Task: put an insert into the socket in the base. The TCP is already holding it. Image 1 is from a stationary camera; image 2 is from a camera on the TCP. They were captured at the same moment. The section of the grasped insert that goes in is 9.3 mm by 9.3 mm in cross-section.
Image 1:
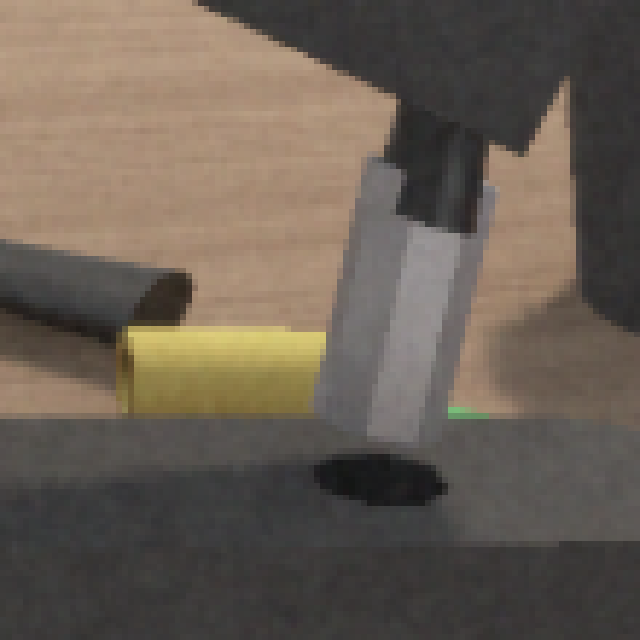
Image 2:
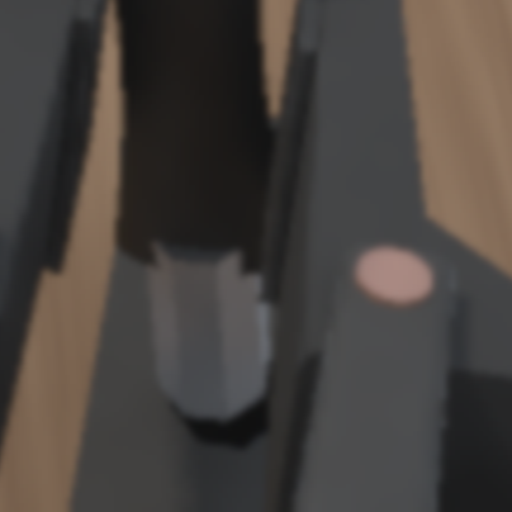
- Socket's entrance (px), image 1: [380, 478]
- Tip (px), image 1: [374, 428]
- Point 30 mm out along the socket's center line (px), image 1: [413, 83]
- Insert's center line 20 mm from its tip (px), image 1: [434, 163]
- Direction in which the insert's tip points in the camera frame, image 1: [-0.26, 0.91, 0.32]
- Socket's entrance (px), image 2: [228, 390]
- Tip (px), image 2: [214, 372]
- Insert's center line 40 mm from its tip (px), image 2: [189, 32]
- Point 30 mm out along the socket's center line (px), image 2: [261, 211]
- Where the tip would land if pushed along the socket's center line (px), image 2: [211, 391]
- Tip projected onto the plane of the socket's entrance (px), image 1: [371, 470]
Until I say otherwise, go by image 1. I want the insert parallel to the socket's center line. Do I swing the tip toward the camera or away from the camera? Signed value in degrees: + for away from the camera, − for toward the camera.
12
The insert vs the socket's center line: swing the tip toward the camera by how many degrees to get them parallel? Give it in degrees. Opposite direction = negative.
-12
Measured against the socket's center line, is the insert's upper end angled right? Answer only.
Yes
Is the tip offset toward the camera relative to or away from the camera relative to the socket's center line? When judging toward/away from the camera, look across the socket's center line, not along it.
Away
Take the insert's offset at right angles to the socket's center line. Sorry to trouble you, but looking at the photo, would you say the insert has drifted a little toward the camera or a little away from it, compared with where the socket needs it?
away
